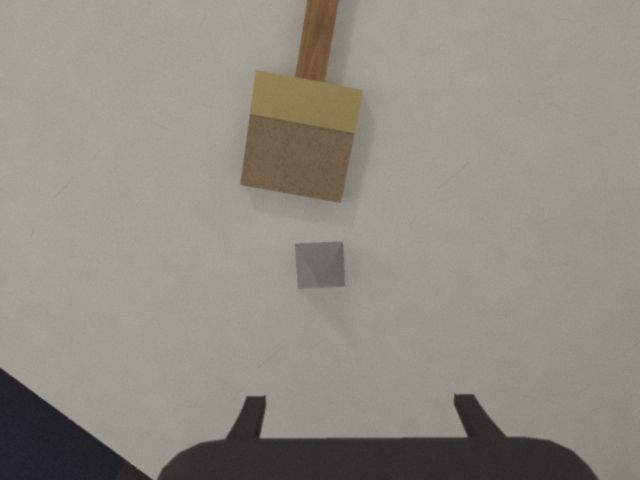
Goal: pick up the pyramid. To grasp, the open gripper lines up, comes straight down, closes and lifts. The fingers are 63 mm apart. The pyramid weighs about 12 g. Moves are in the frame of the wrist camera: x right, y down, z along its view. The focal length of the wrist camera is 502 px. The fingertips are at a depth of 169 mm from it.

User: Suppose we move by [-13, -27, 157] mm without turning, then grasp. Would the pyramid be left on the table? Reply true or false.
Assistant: false
